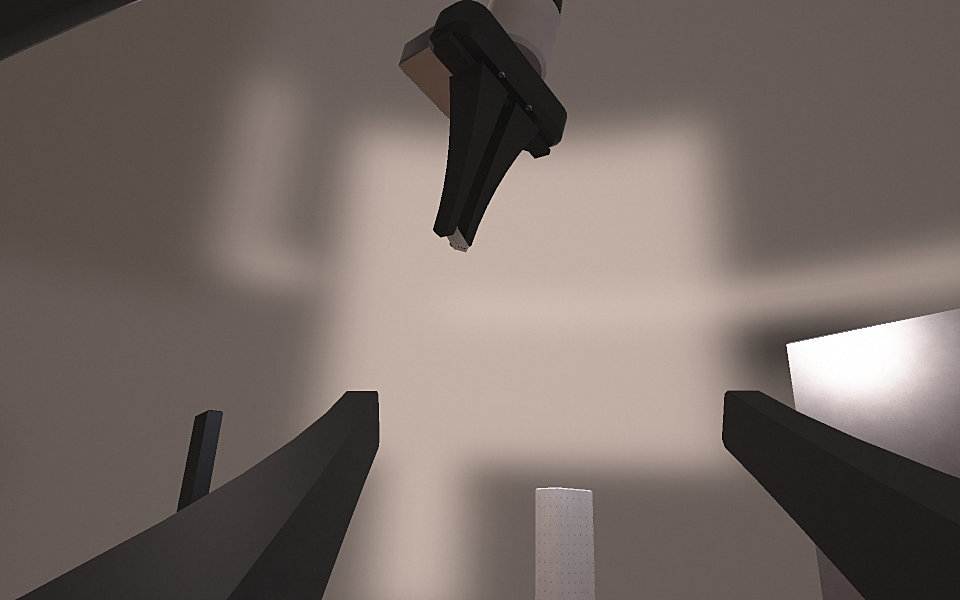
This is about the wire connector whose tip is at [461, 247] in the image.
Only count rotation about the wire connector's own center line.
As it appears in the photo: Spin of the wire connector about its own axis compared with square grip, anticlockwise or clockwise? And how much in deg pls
21 degrees anticlockwise

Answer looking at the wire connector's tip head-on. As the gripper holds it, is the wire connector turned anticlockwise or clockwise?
Anticlockwise

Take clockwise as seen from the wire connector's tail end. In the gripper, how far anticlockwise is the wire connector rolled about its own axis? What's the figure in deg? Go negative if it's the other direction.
-21

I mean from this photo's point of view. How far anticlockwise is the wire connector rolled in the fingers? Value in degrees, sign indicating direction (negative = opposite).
21
